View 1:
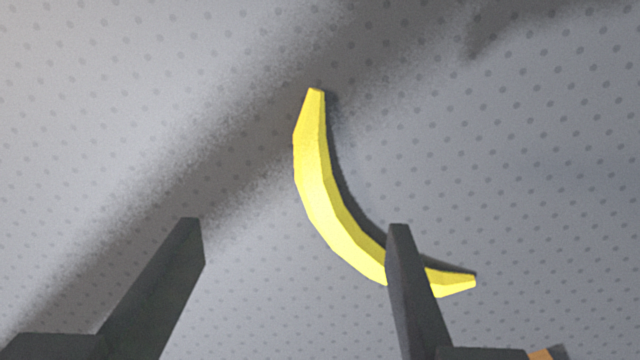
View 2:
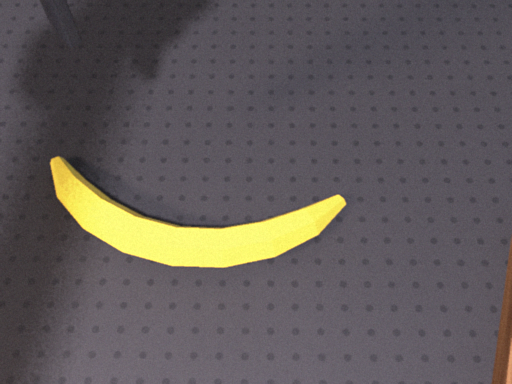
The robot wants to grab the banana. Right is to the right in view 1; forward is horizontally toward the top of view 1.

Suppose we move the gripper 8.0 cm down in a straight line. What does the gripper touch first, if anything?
Nothing
